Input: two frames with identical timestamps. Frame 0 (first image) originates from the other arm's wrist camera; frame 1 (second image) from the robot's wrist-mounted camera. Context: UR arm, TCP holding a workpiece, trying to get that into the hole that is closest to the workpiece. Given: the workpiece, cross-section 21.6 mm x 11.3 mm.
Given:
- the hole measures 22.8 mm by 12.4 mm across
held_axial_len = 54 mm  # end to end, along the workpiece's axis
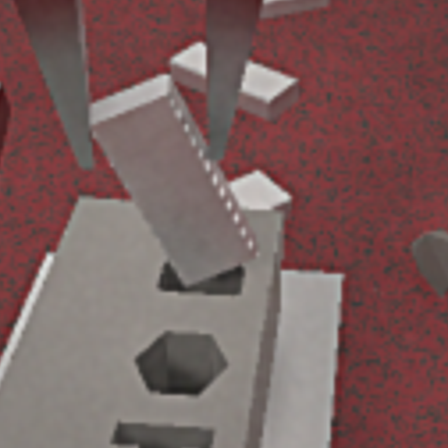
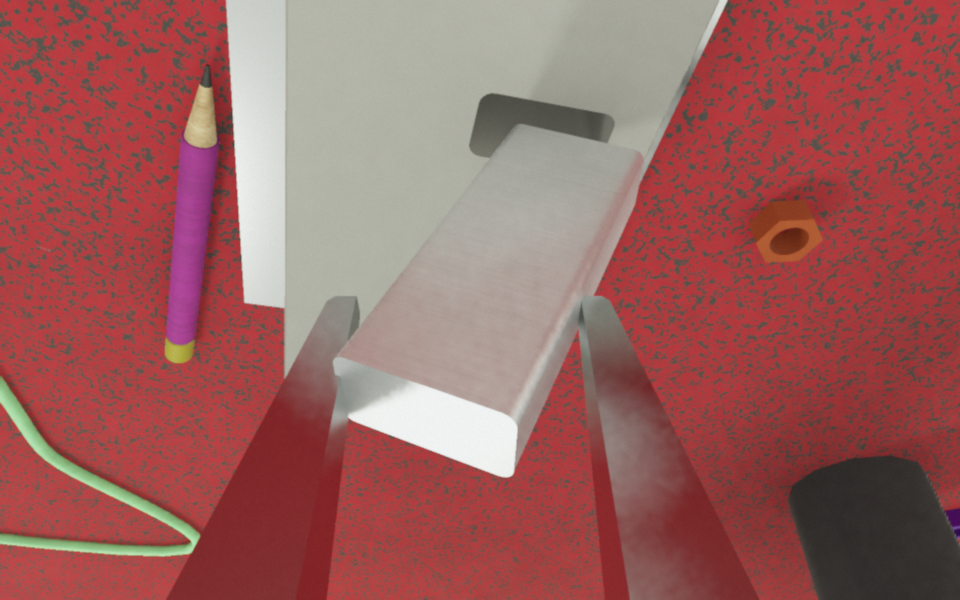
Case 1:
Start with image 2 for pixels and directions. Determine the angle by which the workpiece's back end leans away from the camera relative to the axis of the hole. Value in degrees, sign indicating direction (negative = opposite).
-9
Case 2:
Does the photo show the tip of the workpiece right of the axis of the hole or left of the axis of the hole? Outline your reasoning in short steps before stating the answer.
Tip at (573, 167), hole at (540, 135)
Gap along the axis ≈ 7.1 mm
Pushed straight in, it lands at (569, 141)
Its miss has a component of 28.0 px right
Scale that way ≈ 6.04 px/mm
Offset = 28.0 / 6.04 = 4.6 mm
Final answer: Right
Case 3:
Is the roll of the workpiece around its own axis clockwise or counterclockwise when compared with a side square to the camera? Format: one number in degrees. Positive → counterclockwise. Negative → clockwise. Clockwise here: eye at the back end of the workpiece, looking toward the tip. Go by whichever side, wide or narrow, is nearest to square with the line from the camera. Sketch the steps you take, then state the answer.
Across its tip, its midline runs from (511, 152) to (639, 183)
Square to the camera, that would run from (516, 133) to (631, 201)
So it's rolled about 20° counterclockwise
Final answer: 20
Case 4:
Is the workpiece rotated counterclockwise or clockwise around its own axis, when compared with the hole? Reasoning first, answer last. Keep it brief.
Across its tip, its midline runs from (511, 152) to (639, 183)
Matched to the hole, that would run from (512, 141) to (635, 194)
So it's rolled about 12° counterclockwise
Final answer: Counterclockwise
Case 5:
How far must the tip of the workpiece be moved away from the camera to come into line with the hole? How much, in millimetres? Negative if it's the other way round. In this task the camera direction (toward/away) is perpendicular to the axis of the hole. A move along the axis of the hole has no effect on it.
-2.0
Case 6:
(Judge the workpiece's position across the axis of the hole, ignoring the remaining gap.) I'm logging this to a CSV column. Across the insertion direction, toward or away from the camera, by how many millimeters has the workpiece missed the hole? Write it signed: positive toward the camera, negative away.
-2.0
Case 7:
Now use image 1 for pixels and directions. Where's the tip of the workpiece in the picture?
(220, 259)
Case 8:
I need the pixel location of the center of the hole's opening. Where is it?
(201, 278)
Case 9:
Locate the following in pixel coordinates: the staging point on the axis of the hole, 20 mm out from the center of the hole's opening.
(200, 220)
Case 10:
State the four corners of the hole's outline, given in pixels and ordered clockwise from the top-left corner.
(164, 260), (246, 265), (240, 296), (155, 290)
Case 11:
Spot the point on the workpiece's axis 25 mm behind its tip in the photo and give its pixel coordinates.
(180, 189)
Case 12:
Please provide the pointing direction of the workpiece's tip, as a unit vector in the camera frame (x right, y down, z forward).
[0.34, 0.80, 0.49]
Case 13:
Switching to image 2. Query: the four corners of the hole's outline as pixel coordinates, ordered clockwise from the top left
(481, 90), (618, 116), (594, 176), (466, 154)
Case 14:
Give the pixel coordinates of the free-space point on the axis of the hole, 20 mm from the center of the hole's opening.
(548, 215)
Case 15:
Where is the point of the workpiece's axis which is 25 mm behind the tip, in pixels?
(518, 259)
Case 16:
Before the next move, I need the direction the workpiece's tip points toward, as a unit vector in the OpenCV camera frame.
[0.39, -0.63, 0.67]
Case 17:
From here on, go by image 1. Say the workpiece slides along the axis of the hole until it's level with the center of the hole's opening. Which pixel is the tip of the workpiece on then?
(220, 279)
